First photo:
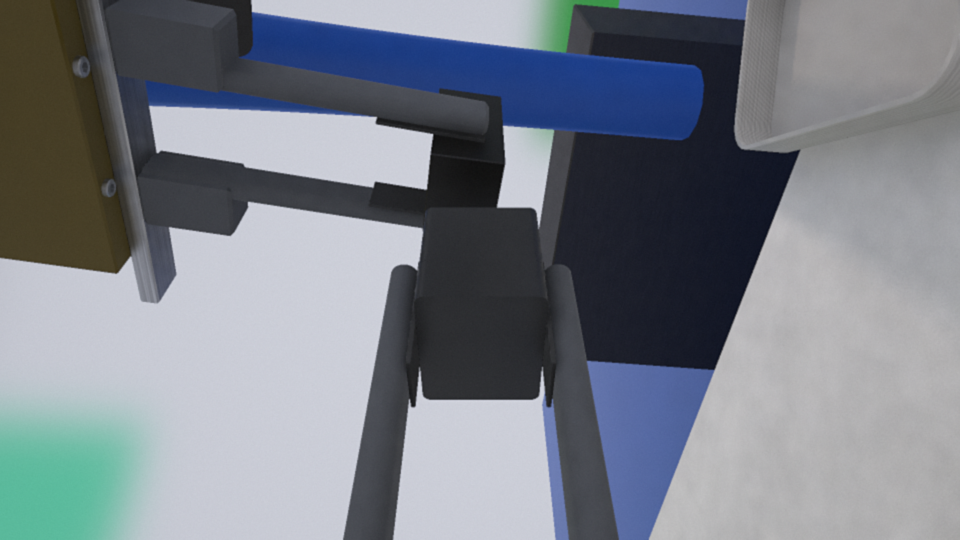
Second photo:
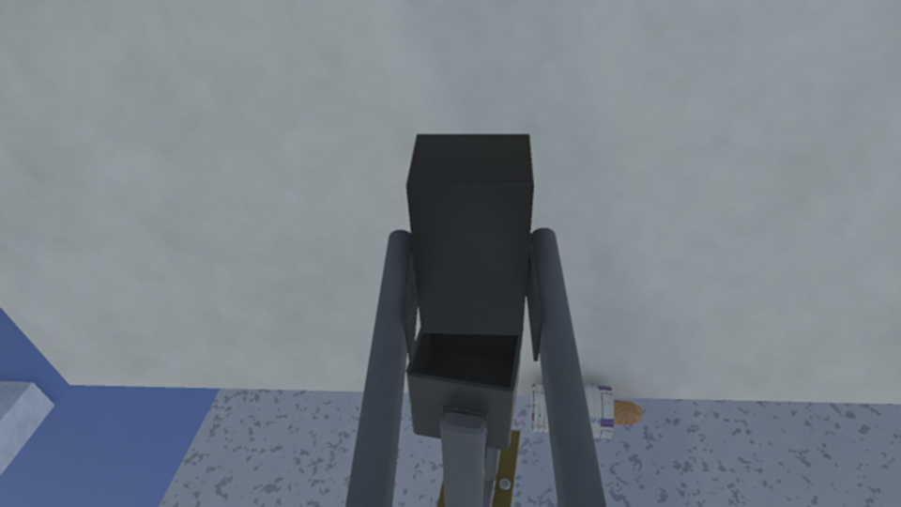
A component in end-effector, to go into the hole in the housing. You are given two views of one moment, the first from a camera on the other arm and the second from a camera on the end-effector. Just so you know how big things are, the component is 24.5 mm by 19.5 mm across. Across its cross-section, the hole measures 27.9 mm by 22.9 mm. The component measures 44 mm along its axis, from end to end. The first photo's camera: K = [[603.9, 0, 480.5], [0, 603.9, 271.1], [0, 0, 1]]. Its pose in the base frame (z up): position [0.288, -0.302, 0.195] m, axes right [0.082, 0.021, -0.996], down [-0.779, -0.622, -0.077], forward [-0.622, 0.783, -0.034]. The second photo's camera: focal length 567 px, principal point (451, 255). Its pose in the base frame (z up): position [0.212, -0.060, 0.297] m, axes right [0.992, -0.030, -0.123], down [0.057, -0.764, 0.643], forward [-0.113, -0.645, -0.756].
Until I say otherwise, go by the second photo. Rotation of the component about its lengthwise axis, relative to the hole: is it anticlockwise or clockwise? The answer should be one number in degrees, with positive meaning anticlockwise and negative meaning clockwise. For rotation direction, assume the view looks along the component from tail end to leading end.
8.3

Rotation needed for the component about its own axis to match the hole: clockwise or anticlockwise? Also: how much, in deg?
clockwise, 8.3 degrees

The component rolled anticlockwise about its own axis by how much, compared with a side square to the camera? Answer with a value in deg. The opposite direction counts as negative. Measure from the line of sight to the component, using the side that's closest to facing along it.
-2.3

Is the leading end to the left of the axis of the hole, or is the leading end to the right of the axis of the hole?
right

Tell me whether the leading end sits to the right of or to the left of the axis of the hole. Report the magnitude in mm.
right, 1.5 mm

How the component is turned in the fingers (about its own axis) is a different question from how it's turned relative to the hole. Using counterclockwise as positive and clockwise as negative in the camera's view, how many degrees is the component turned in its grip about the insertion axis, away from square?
-2.3°

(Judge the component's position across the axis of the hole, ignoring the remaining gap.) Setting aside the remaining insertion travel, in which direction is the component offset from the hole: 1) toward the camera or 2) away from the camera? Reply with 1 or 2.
1

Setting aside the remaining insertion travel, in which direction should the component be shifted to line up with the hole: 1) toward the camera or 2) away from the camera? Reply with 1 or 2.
2
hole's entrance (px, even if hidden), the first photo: (481, 260)
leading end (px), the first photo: (462, 199)
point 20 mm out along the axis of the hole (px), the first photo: (481, 213)
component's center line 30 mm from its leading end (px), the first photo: (464, 147)
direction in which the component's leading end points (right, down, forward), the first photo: [0.00, 0.62, -0.78]
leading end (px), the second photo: (472, 305)
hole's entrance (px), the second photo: (466, 347)
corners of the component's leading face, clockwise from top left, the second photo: (428, 278), (520, 279), (522, 336), (421, 333)
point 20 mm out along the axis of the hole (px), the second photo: (467, 299)
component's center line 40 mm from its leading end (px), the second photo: (471, 172)
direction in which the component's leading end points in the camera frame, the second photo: [0.03, 0.75, 0.66]
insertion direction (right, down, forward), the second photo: [0.02, 0.75, 0.66]
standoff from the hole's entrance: 23.4 mm
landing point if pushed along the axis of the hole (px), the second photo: (472, 363)
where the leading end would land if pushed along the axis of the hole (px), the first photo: (459, 252)
